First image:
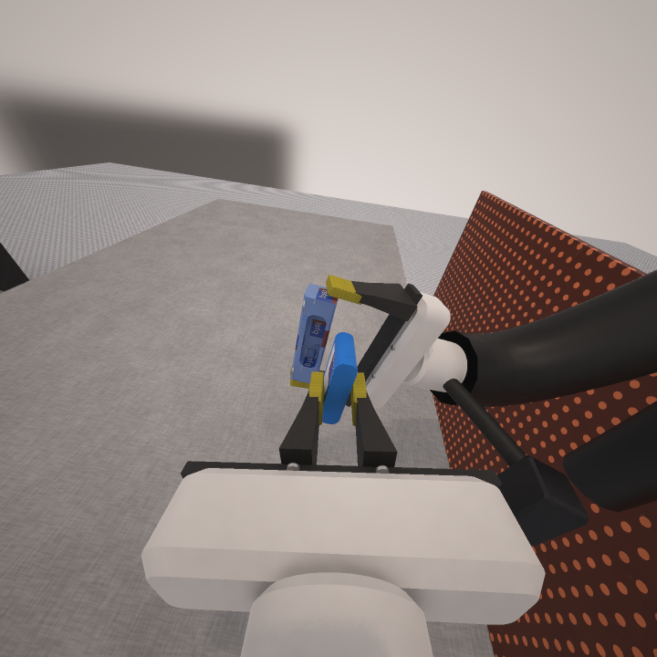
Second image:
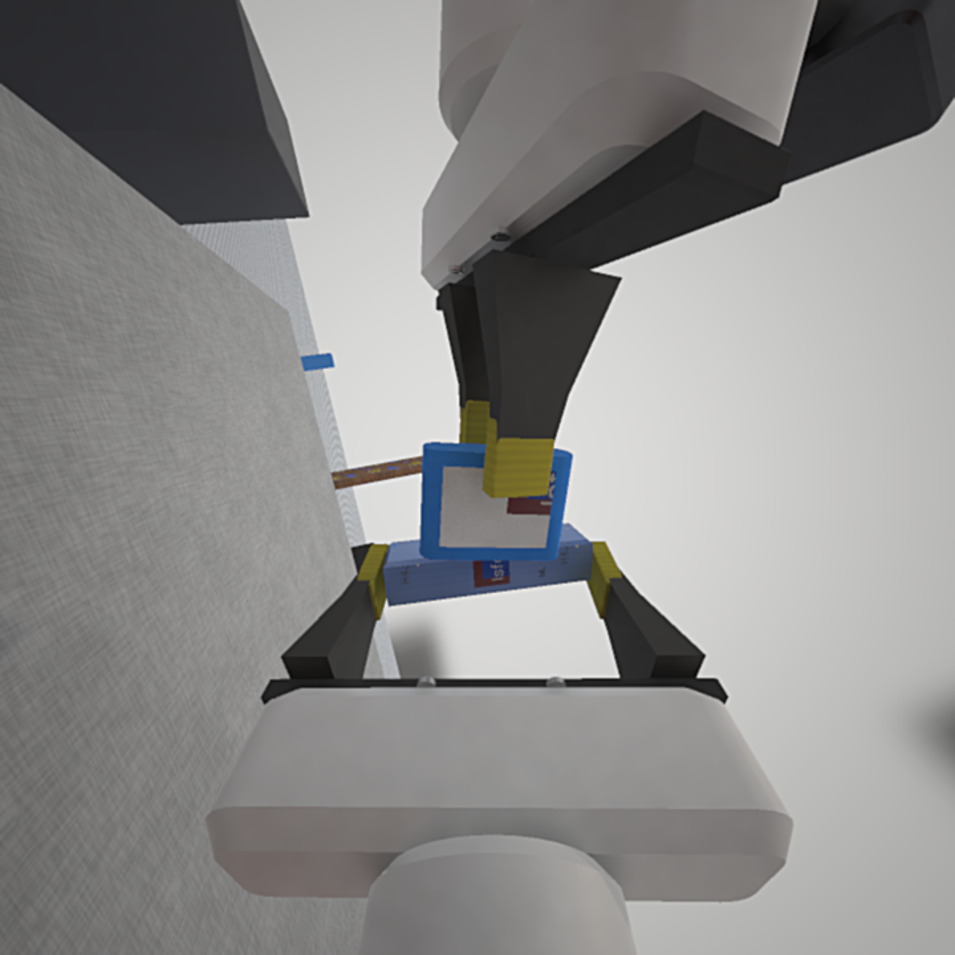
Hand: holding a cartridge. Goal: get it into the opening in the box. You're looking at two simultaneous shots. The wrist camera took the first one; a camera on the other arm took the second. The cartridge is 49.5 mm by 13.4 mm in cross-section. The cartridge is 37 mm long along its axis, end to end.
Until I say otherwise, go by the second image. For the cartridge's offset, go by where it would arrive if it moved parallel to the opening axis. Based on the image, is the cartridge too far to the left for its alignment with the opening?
Yes
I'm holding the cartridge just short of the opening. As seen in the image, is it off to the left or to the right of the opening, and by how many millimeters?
To the left, 2 mm
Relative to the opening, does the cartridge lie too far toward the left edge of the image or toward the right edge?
It lies too far toward the left edge.
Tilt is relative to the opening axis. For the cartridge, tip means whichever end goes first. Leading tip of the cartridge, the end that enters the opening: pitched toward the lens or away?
Away
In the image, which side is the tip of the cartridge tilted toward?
Left
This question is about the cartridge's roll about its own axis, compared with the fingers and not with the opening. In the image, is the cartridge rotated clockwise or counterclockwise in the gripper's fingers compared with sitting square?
clockwise
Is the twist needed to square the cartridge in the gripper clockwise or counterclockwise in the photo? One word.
counterclockwise
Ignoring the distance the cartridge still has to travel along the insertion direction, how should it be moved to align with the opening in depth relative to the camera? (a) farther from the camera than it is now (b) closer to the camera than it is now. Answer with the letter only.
a
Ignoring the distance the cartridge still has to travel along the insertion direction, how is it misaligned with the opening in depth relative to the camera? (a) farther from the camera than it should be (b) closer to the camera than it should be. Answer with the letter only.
b
